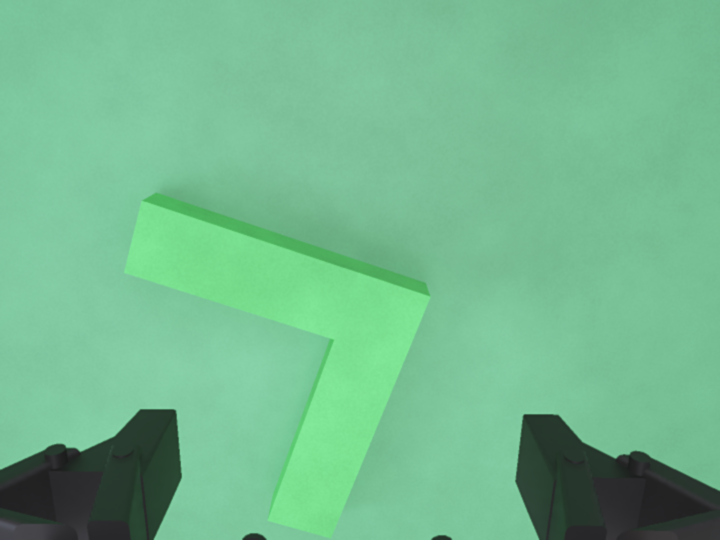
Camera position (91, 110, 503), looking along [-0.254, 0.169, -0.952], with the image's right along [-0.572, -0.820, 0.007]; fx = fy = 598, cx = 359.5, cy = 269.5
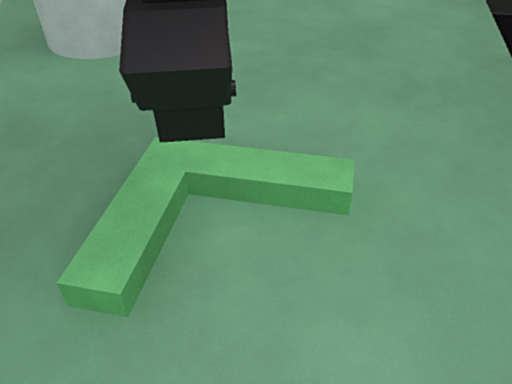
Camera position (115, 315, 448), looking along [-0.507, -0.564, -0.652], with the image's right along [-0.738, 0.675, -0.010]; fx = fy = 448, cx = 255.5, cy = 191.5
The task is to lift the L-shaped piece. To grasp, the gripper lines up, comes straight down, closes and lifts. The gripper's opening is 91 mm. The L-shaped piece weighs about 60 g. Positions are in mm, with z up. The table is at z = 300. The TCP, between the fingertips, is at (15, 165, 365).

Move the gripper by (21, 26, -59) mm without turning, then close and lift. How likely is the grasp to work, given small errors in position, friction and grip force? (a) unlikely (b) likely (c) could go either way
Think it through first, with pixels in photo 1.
Open fingertips: (130, 343) and (383, 347)
Their height above the table: 6 mm
Way in: a finger hits the L-shaped piece at (387, 328).
Answer: a
